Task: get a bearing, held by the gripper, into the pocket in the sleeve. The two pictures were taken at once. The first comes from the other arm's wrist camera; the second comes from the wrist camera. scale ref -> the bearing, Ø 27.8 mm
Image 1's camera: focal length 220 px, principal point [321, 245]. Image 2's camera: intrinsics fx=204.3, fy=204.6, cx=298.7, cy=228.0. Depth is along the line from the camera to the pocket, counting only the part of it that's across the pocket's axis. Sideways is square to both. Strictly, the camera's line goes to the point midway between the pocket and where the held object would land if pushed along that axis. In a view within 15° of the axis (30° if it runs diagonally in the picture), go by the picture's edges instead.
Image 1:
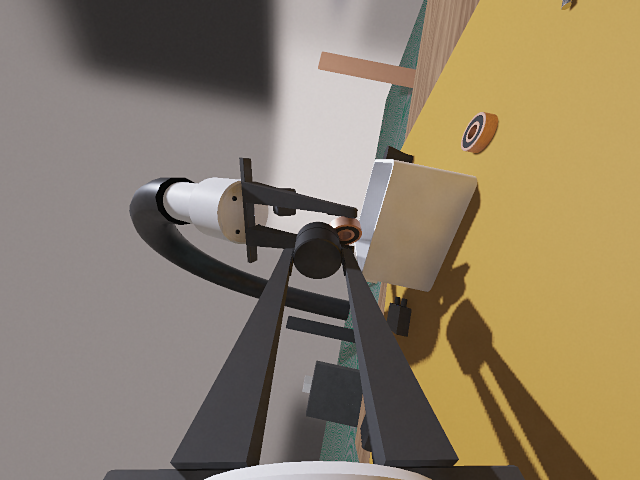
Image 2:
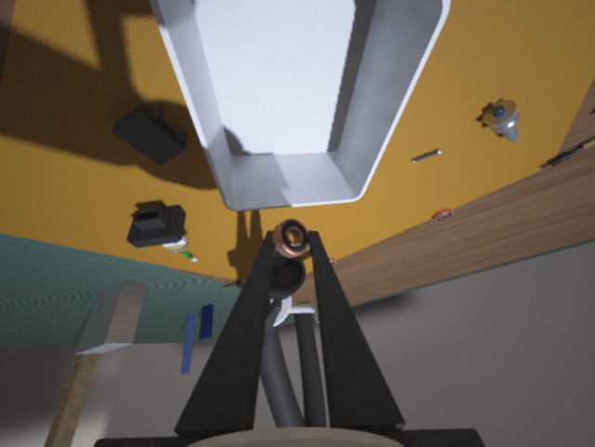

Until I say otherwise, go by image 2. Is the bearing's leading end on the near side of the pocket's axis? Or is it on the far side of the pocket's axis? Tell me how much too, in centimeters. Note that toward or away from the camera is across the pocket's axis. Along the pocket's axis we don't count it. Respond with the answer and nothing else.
Far side, 2.13 cm
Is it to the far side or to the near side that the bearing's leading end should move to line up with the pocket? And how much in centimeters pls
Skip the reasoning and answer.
Near side, 2.13 cm
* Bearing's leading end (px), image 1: [345, 235]
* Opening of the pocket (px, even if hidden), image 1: [317, 241]
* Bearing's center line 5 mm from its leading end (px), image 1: [344, 230]
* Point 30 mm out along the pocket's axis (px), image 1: [317, 225]
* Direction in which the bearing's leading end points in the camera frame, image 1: [0.06, 0.81, -0.59]
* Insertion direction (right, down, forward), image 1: [0.01, 0.51, -0.86]
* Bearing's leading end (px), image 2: [288, 239]
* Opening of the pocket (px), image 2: [283, 271]
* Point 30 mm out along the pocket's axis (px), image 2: [291, 257]
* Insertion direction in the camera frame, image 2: [-0.23, 0.45, 0.86]
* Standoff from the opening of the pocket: 0.77 cm
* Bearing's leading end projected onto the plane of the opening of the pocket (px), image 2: [286, 243]
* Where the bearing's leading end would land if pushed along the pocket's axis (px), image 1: [346, 240]
